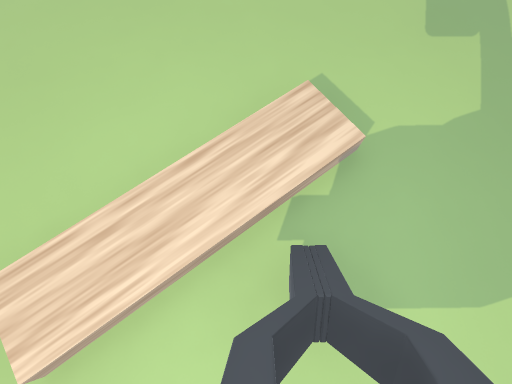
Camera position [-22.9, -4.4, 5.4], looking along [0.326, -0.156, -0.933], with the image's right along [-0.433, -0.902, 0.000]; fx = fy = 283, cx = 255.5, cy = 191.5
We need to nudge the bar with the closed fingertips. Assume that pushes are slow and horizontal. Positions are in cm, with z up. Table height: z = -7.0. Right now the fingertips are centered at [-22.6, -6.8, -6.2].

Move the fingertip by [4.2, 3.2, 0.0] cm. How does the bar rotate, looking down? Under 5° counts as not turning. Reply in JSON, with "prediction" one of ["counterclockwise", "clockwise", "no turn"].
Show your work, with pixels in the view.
The push goes from [307, 266] to [195, 210].
In the view, it goes mostly left.
The center of mass is at [194, 207].
The push's line passes through the center of mass.
Pushing left, through the center of mass, slides it with almost no turn.
Answer: {"prediction": "no turn"}

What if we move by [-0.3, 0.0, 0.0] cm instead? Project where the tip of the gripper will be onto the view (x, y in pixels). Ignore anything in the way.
[310, 273]

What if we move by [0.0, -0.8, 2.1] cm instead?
[337, 248]

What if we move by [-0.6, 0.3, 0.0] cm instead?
[308, 282]

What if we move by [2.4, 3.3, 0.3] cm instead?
[206, 246]
